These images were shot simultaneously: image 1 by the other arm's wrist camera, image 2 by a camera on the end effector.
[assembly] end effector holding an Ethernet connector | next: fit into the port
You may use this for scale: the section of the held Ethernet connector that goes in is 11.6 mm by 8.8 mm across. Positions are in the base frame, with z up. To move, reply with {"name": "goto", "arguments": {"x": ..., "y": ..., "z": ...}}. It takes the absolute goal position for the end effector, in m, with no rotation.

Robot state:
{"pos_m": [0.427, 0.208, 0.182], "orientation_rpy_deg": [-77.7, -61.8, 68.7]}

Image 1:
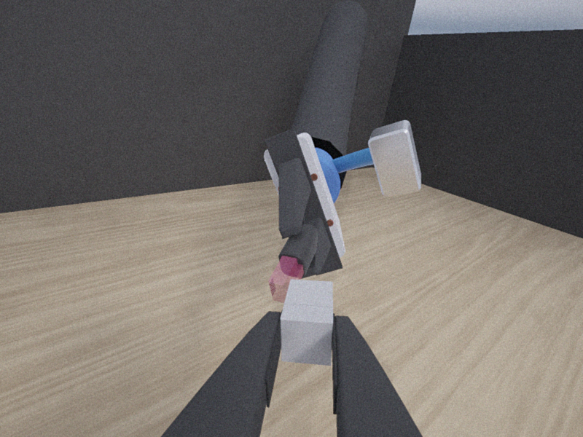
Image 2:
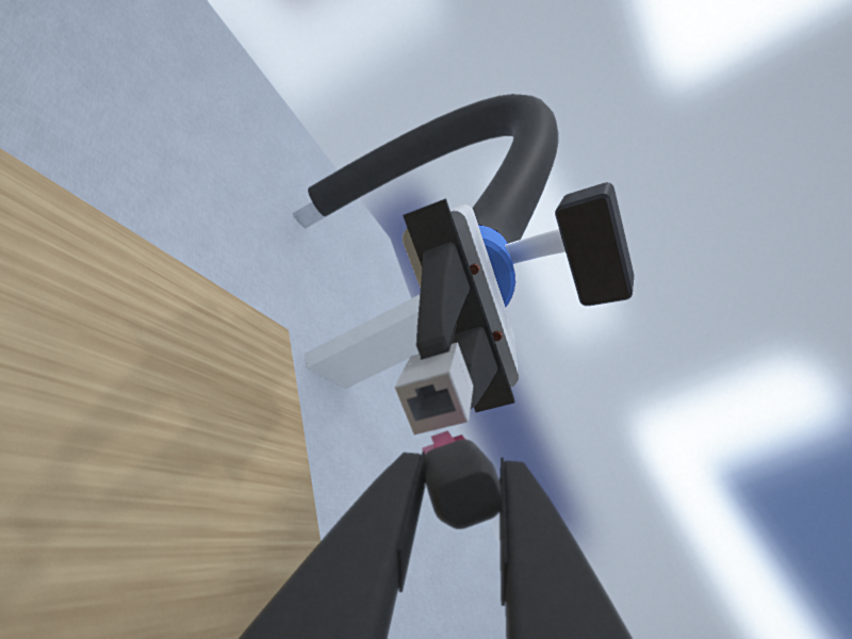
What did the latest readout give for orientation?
[-77.7, -61.8, 68.7]
